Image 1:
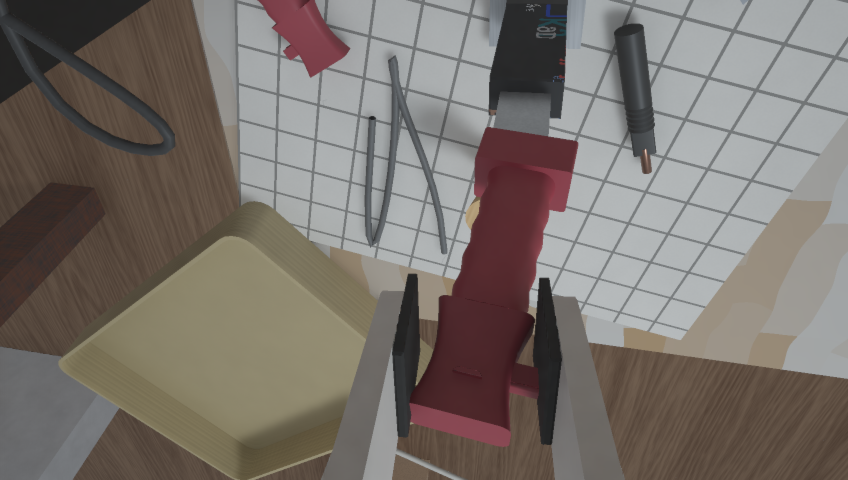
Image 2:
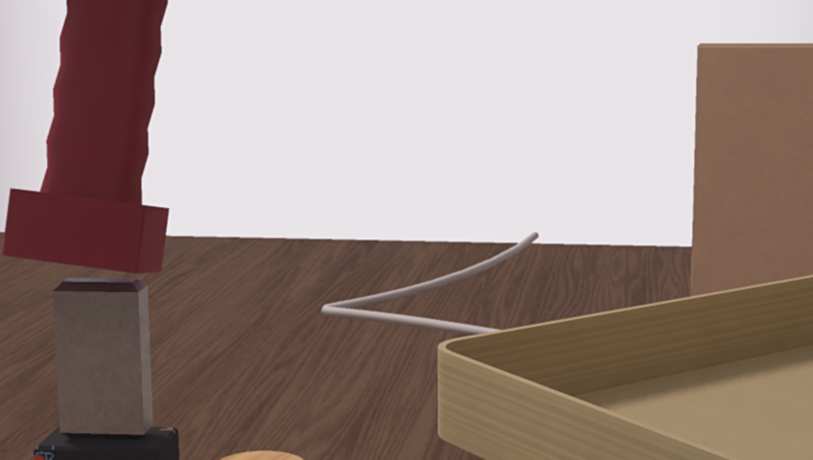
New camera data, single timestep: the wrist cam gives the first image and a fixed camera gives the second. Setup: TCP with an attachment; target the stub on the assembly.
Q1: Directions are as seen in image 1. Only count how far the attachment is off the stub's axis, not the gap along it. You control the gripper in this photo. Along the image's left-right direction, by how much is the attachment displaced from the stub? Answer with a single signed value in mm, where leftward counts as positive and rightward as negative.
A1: -2.9 mm

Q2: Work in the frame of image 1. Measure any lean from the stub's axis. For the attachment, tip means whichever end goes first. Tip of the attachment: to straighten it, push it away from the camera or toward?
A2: Away

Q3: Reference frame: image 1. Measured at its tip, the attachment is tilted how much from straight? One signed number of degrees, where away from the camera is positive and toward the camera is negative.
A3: -12°

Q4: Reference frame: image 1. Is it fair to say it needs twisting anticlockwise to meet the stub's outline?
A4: Yes

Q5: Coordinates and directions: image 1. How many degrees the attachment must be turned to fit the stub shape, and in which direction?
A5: 3° counterclockwise

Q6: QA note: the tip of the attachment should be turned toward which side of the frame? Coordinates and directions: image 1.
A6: Left

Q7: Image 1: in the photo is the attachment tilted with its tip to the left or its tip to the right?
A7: right
